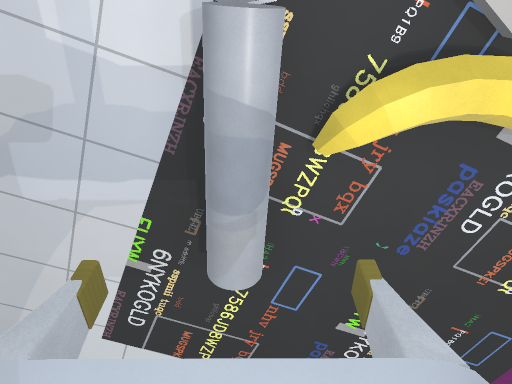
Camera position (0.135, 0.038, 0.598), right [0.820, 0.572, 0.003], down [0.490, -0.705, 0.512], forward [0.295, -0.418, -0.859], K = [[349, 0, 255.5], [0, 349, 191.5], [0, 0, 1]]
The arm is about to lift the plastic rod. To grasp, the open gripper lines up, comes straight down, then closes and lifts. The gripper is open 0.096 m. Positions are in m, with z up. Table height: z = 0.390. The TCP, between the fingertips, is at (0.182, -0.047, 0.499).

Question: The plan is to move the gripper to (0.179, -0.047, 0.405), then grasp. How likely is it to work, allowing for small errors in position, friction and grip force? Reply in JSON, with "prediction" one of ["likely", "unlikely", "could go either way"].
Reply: {"prediction": "likely"}
